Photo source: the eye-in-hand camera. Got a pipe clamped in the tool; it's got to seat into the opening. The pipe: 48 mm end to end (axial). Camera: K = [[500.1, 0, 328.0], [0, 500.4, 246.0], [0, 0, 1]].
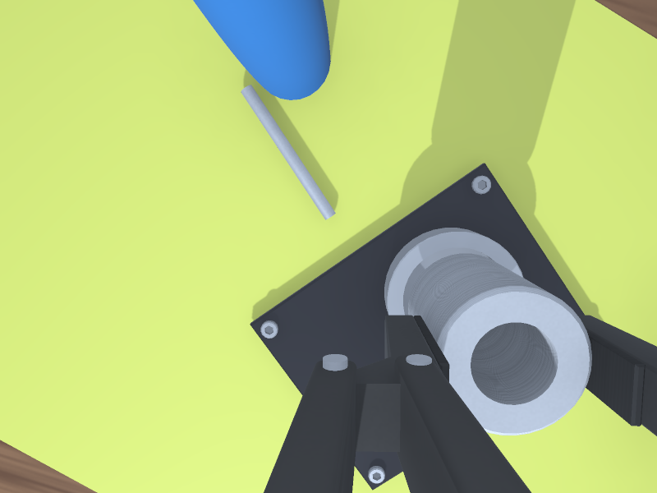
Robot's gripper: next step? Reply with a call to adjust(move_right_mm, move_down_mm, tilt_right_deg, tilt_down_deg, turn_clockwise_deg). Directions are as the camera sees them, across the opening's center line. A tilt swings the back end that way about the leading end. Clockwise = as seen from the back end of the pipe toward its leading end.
adjust(0.2, 0.2, 0, 0, 0)

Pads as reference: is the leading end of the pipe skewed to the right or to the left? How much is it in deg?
0 degrees

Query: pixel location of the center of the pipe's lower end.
x=463, y=308

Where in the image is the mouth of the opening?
x=456, y=300

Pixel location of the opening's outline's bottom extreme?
x=454, y=351

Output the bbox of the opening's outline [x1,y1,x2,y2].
[403, 247, 510, 351]

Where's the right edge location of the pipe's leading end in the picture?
x=519, y=308

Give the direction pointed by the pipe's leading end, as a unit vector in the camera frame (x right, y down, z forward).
[0.03, -0.14, 0.99]

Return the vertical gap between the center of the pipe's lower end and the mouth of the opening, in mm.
10.7 mm

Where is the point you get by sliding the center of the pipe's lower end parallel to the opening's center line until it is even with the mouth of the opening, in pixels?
x=456, y=299

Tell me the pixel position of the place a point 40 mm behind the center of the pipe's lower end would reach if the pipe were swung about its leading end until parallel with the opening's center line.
x=503, y=351

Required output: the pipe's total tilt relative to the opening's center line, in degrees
0 degrees
